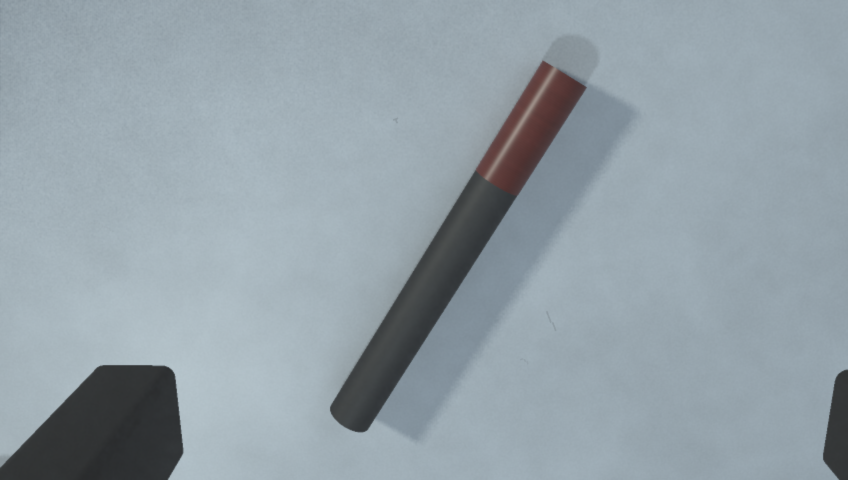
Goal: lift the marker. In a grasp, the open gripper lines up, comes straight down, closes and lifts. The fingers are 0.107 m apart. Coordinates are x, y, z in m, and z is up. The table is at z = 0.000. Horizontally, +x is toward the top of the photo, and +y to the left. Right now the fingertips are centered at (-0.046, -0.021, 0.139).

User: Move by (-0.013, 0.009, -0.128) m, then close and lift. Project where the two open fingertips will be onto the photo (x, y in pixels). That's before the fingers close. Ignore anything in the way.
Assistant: (284, 252) and (608, 252)

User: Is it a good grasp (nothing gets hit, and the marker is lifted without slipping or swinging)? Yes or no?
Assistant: No
